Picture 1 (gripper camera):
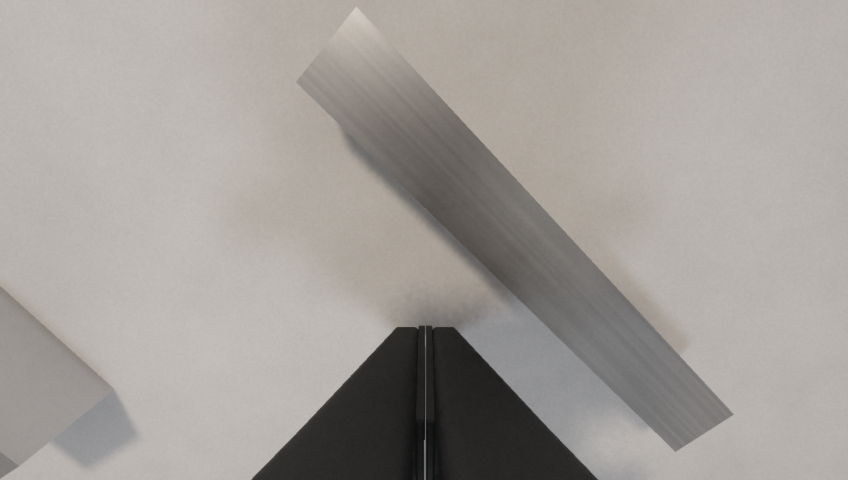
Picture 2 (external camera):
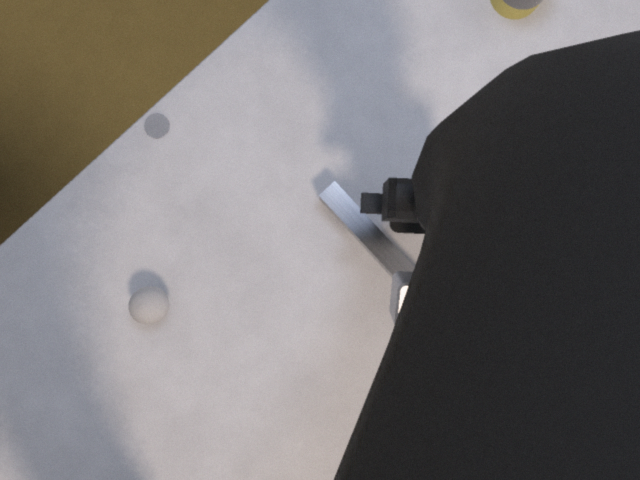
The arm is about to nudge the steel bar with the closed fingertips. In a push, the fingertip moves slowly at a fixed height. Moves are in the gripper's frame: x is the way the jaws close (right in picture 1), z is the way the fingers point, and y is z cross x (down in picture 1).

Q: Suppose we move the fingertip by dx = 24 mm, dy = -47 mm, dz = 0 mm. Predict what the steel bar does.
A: It slides, and turns clockwise by about 25° (seen from above).

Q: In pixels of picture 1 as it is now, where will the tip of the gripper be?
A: (529, 179)

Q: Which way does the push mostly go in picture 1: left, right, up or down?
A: up

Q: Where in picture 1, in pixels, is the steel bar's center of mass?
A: (532, 256)

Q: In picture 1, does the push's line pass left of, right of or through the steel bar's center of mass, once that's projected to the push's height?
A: Left of it
